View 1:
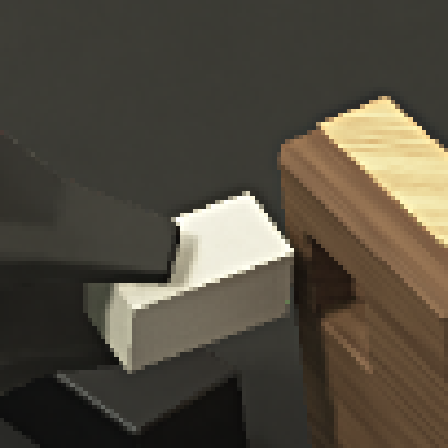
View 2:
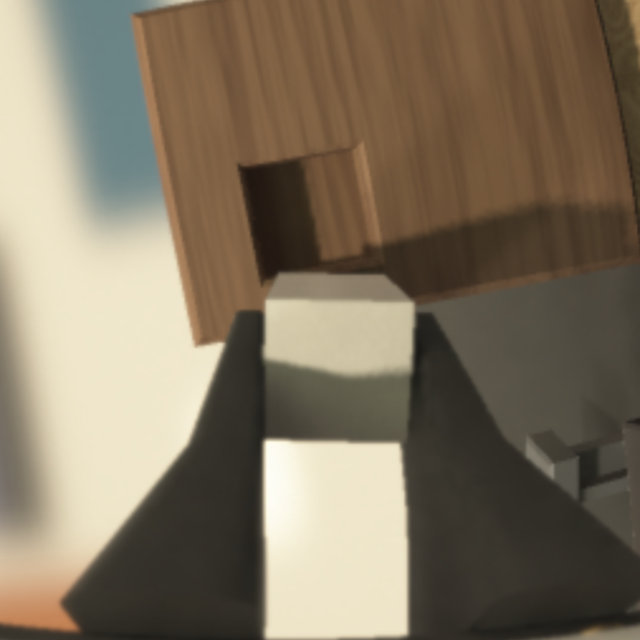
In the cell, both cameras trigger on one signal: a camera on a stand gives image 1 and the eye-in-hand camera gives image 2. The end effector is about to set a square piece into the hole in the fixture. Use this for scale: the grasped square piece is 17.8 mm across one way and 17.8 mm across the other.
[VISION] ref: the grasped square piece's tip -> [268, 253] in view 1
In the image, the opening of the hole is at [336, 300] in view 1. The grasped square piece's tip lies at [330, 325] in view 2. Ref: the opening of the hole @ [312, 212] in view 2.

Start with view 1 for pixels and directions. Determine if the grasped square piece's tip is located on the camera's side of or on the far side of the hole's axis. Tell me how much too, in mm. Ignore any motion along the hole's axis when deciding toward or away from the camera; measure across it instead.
14.0 mm to the far side
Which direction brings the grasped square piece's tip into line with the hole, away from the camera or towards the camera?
towards
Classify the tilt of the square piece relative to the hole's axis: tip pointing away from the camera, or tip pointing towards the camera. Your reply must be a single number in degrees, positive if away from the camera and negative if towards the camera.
3
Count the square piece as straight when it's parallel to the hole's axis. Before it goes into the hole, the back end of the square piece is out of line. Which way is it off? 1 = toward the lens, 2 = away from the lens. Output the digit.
1
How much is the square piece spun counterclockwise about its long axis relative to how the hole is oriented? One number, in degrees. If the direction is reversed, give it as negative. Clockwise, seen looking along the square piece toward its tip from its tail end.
-11
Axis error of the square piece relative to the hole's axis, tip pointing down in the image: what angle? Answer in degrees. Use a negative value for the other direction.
3
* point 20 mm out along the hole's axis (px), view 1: [245, 340]
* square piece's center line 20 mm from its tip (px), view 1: [176, 286]
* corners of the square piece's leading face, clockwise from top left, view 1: [248, 192], [294, 252], [287, 314], [242, 254]
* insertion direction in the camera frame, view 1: [0.81, -0.37, 0.46]
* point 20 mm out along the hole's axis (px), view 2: [322, 211]
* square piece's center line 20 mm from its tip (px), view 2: [334, 349]
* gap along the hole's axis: 3.7 mm
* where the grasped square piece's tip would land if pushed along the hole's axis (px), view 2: [328, 322]
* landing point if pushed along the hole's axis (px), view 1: [284, 246]
